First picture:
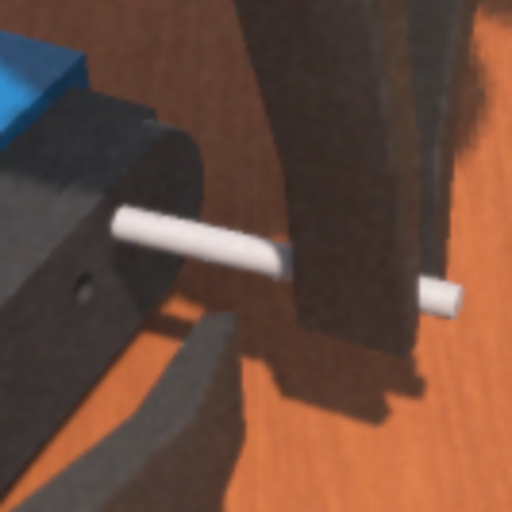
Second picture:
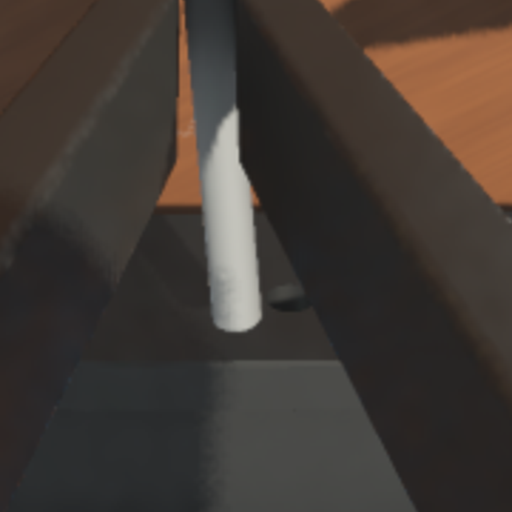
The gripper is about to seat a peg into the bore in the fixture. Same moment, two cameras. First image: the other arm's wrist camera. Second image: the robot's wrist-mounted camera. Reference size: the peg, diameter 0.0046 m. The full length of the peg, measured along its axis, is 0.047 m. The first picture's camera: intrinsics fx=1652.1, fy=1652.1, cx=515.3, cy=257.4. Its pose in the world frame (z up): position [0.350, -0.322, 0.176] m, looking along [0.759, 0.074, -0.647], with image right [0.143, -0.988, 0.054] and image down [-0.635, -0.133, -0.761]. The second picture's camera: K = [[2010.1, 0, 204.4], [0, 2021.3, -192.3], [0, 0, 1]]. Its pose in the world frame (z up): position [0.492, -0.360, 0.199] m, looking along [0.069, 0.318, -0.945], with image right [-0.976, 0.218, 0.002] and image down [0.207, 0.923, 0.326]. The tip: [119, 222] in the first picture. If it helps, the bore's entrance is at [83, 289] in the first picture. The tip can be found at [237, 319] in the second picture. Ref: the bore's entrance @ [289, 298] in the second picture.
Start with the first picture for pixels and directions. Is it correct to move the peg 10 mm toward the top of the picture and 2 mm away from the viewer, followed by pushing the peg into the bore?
Not yet. That move goes the wrong way. Tilt the peg's rear end 3 degrees toward the bottom of the picture and 3 degrees toward the viewer, pivoting on its tip. Shift the peg 10 mm toward the bottom of the picture and 2 mm away from the viewer. Then slide it straight in.
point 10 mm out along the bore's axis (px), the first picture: [148, 309]
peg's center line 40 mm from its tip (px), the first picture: [404, 290]
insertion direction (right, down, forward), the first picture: [-0.94, -0.26, 0.23]
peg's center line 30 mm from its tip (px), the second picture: [211, 32]
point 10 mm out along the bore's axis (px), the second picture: [290, 210]
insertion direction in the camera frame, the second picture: [0.01, 0.95, 0.33]
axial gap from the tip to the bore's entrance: 3 mm
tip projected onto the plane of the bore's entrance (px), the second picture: [237, 349]
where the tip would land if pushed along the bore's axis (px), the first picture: [97, 216]
